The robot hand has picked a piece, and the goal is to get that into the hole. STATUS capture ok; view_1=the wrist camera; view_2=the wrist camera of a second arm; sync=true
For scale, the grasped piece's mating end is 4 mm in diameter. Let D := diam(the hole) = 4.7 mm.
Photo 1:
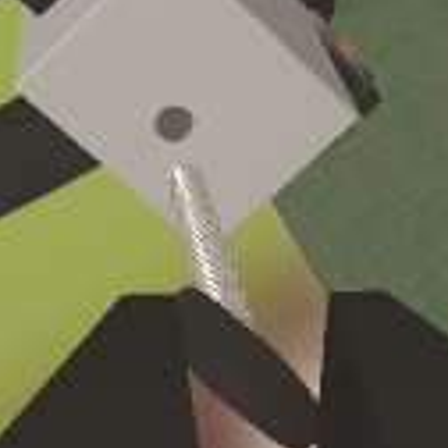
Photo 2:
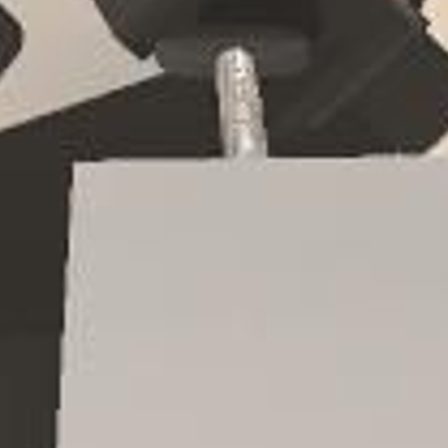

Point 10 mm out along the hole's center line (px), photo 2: [296, 218]
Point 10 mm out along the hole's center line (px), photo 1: [180, 158]
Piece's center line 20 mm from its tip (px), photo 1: [213, 272]
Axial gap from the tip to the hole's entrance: 2.3 cm
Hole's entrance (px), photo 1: [174, 124]
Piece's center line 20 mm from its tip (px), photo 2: [239, 99]
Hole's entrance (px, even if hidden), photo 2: [310, 277]
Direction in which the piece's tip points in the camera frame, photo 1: [-0.10, -0.44, 0.89]

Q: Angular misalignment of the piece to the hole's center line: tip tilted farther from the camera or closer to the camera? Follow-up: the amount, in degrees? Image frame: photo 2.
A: 3° closer

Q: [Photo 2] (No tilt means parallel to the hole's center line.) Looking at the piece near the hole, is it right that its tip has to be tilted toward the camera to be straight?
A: No

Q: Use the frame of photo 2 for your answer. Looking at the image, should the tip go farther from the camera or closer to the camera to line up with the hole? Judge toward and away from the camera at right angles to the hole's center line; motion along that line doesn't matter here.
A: Closer

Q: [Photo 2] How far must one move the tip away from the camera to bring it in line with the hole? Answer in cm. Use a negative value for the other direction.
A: -0.1
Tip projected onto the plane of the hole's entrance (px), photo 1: [170, 97]
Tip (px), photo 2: [248, 174]
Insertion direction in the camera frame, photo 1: [-0.04, -0.45, 0.89]
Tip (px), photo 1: [184, 180]
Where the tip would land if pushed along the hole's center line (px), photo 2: [271, 302]

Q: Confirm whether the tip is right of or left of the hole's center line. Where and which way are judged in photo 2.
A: Left

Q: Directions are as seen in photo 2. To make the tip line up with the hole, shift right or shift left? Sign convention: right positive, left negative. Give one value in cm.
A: 0.3

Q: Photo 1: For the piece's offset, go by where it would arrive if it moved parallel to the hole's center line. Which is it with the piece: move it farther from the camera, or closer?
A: Move it farther from the camera, 4 mm.

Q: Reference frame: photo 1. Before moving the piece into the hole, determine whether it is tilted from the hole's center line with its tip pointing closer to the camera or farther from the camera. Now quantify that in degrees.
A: 0°

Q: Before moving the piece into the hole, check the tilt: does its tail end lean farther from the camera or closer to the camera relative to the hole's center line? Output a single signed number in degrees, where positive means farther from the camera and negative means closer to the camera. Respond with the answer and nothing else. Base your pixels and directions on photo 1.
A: 0
